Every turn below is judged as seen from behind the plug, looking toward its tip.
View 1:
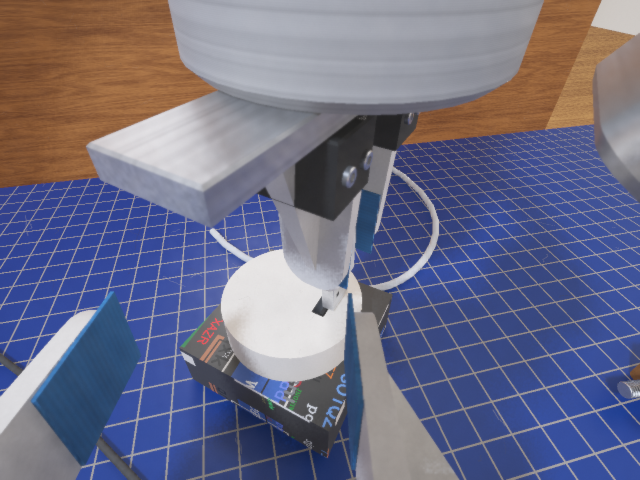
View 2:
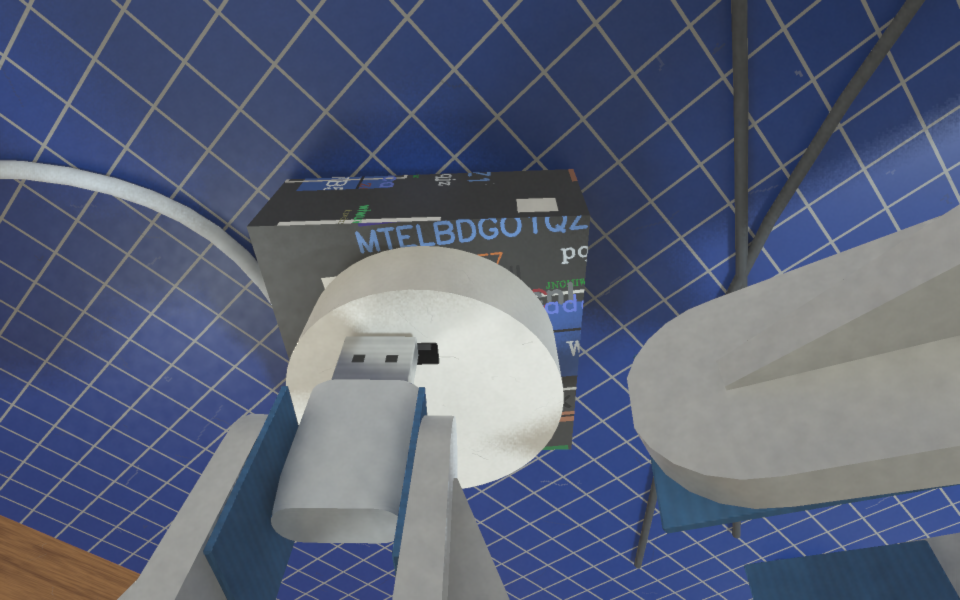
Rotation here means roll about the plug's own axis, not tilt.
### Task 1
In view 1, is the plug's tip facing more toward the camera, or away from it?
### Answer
away
